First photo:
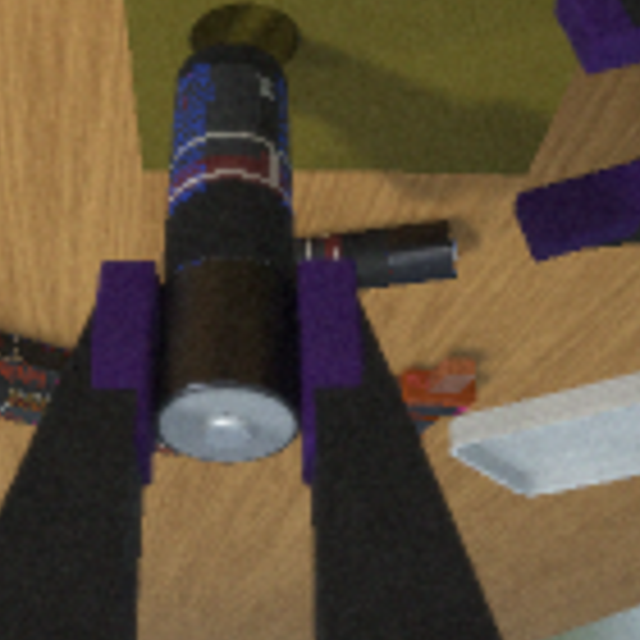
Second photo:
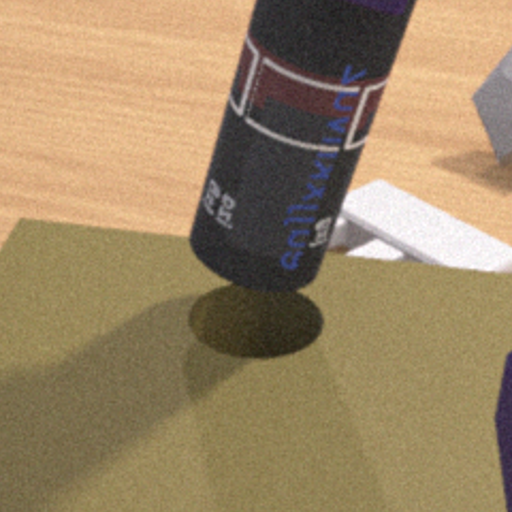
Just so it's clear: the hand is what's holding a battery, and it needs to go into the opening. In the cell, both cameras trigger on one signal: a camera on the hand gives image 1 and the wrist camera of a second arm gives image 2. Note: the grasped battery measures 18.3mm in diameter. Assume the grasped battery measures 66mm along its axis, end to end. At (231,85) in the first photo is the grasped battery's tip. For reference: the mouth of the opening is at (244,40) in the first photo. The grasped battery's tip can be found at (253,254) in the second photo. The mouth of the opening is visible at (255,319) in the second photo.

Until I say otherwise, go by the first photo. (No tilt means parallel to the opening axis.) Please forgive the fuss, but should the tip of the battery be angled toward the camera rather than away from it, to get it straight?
Yes
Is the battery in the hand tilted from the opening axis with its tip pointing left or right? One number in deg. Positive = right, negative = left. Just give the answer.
+1
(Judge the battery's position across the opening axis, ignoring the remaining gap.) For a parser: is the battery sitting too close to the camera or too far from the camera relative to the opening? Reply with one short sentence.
It is too far from the camera.
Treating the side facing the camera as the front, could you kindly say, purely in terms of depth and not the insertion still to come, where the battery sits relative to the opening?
Behind it
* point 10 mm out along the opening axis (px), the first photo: (245,87)
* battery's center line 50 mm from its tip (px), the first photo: (228,329)
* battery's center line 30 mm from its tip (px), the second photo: (318,53)
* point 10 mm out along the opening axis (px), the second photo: (258,257)
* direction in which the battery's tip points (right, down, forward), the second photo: [-0.24, 0.74, 0.62]
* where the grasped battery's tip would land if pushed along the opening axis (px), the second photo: (251,309)
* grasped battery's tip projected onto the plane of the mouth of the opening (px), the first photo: (231,44)
